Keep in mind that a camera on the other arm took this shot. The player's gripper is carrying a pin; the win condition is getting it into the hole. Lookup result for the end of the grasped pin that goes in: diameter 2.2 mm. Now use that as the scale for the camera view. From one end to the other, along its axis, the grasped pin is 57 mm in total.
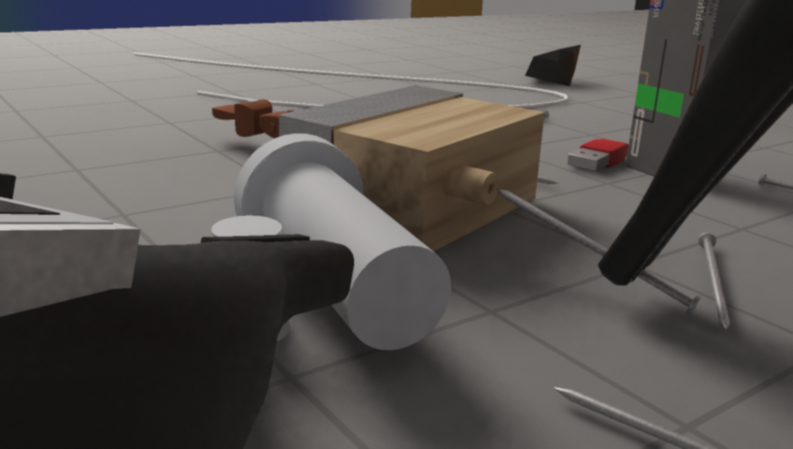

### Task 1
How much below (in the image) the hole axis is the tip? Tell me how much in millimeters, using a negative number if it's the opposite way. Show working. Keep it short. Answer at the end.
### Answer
Tip at (495, 188), hole at (491, 189)
Gap along the axis ≈ 0.4 mm
Pushed straight in, it lands at (494, 188)
Its miss has a component of 1.8 px toward the top of the picture
Scale that way ≈ 3.79 px/mm
Offset = 1.8 / 3.79 = 0.5 mm
So: -0.5
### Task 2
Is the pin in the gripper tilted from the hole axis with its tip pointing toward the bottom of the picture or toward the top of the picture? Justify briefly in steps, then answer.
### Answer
Tip at (495, 188)
50 mm back along its center line: (667, 289)
If it were straight, that would be at (686, 236)
The difference has a component of 57.0 px toward the bottom of the picture
At about 4.3 px/mm, that's 57.0 / 4.3 = 13.3 mm
Its tail end leans asin(13.3 / 50) = 15° that way, so its tip points toward the top of the picture
So: up
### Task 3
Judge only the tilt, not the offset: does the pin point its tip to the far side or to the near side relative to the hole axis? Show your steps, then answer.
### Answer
If it were straight, the pin would be seen about 63° from end-on
It's seen about 69° from end-on
Its tail end leans 69 - 63 = 6° to the far side, so its tip points to the near side
So: near side
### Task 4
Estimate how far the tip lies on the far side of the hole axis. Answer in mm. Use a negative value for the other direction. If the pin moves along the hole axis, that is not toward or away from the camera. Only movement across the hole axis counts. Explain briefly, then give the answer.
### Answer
Tip at (495, 188), hole at (491, 189)
Gap along the axis ≈ 0.4 mm
Pushed straight in, it lands at (494, 188)
Its miss has a component of 2.8 px to the far side
Scale that way ≈ 1.73 px/mm
Offset = 2.8 / 1.73 = 1.6 mm
So: +1.6
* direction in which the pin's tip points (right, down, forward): [-0.75, -0.50, 0.43]
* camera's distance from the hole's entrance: 20.1 cm
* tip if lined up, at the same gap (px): (492, 189)
